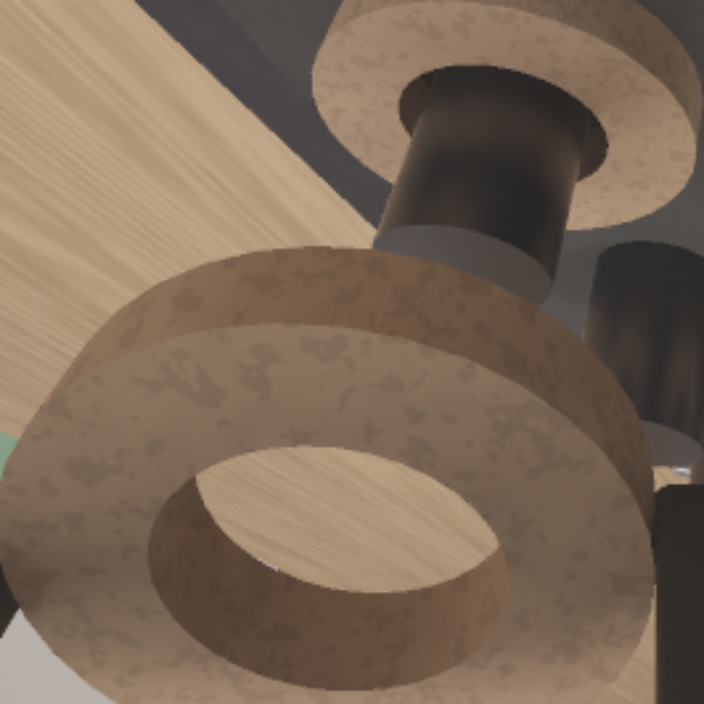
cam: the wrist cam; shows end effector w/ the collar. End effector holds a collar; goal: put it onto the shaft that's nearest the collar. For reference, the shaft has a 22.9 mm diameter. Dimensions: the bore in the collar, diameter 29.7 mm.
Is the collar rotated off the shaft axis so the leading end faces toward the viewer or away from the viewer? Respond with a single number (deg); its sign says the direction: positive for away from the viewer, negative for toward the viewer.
25
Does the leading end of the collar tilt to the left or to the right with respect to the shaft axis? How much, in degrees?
Left, 1°
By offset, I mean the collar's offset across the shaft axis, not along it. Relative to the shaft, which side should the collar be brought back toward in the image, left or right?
Right
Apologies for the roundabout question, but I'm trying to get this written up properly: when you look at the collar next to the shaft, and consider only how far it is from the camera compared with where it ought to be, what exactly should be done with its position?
Move it farther from the camera
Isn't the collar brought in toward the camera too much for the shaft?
Yes
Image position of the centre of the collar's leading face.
(359, 483)
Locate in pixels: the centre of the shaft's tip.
(461, 271)
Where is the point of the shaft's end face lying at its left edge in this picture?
(371, 247)
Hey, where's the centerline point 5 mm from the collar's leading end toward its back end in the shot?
(343, 534)
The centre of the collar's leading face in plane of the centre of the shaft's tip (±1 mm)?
No
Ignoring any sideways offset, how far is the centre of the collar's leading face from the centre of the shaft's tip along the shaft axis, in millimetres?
28.6 mm
